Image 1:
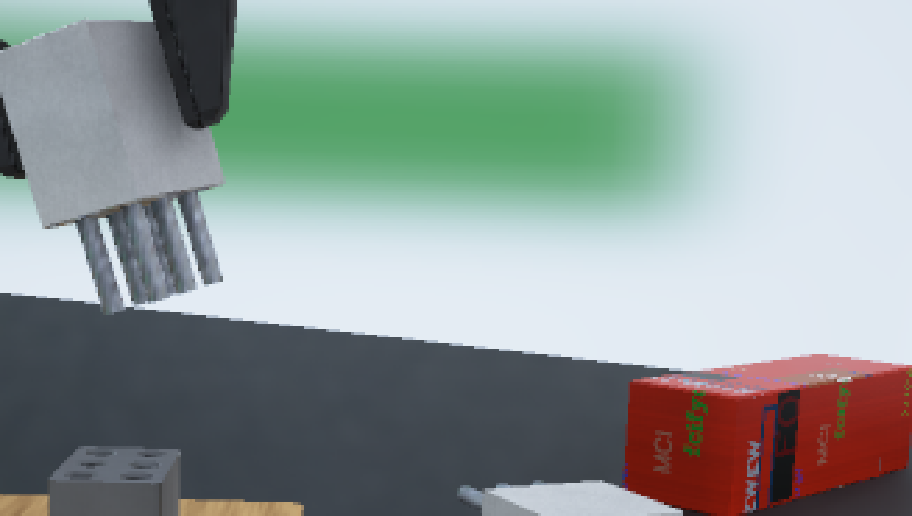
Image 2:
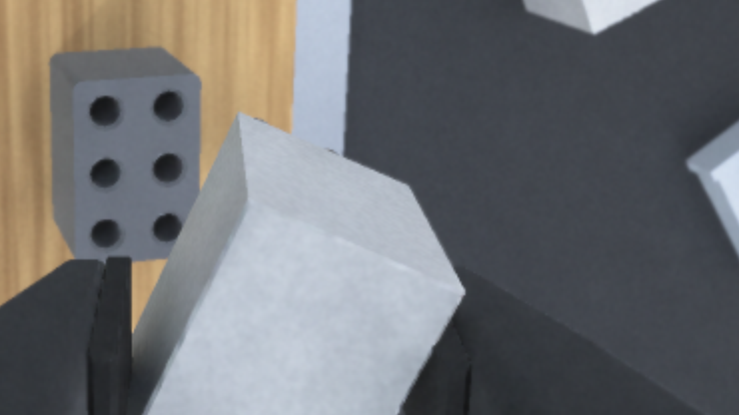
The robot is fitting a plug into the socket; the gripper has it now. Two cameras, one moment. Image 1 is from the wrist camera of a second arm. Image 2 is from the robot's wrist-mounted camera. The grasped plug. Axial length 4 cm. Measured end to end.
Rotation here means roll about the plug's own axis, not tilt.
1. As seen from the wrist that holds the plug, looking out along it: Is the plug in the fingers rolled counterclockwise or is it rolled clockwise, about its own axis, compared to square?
Clockwise

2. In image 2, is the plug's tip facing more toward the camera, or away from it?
Away

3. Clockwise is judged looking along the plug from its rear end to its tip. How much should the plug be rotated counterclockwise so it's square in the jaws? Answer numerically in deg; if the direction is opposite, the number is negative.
23.7
